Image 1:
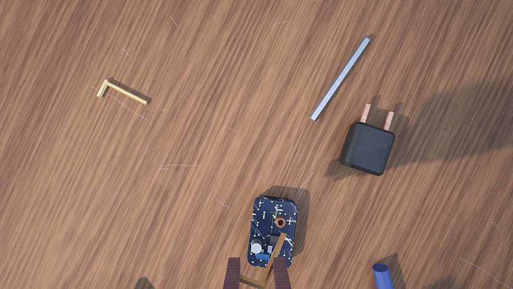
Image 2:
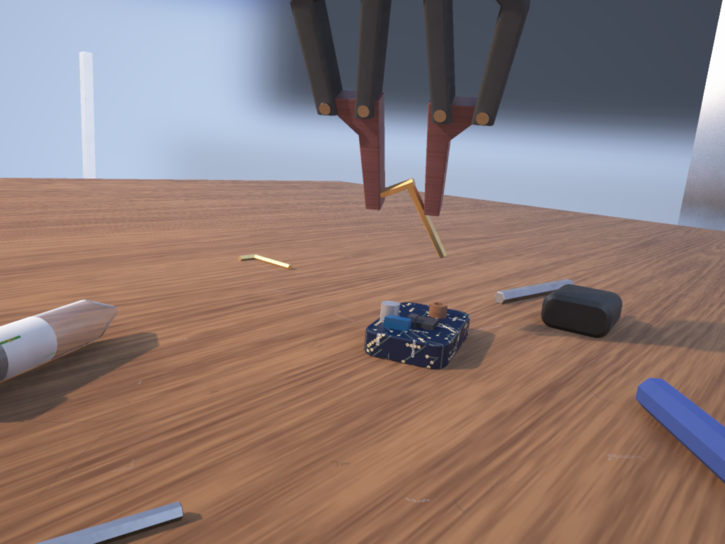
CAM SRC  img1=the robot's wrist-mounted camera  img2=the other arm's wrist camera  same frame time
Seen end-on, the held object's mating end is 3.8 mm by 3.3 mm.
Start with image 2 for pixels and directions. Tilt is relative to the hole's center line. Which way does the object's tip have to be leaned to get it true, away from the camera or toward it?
Toward
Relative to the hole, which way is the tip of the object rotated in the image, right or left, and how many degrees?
Right, 26.4 degrees
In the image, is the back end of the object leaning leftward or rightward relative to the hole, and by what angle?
Leftward, 26.4°
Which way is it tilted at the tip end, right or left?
right
